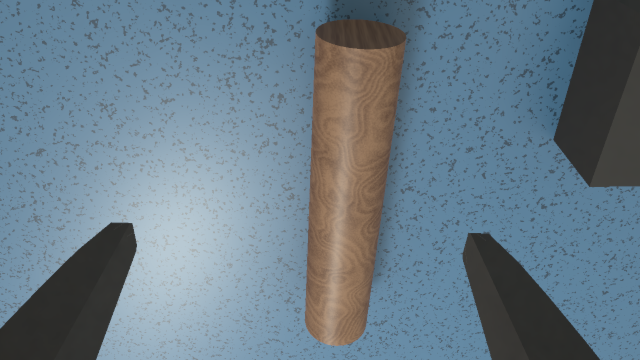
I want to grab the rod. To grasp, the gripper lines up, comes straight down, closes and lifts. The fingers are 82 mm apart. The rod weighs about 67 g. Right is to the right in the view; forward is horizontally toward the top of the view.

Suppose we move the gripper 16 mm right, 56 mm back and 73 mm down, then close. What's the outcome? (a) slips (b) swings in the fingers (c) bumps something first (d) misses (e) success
e

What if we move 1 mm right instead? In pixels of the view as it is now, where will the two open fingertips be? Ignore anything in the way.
(140, 234) and (470, 243)

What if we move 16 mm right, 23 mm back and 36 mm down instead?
(229, 216) and (475, 224)

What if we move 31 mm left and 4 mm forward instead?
(1, 222) and (340, 232)

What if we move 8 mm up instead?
(125, 255) and (473, 265)

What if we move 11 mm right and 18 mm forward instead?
(169, 174) and (526, 186)

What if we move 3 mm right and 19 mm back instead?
(161, 287) and (465, 295)
